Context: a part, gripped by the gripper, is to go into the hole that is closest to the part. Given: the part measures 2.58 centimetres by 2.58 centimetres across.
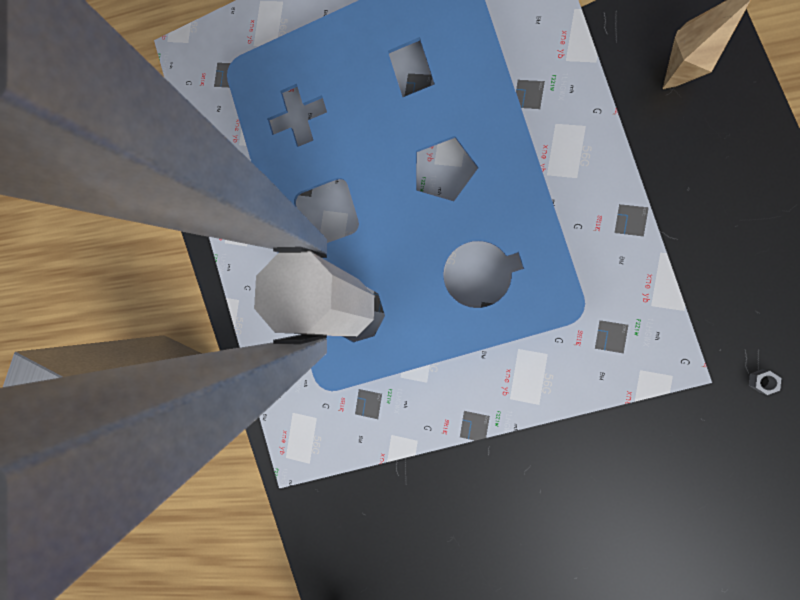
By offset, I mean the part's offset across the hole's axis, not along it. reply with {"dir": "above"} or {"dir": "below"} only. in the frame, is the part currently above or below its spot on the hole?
{"dir": "above"}
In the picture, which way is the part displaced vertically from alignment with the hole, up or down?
Up
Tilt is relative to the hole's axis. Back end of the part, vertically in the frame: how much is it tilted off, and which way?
6°, up
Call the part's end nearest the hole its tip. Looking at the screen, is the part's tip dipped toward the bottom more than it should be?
Yes
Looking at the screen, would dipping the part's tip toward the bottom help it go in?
No
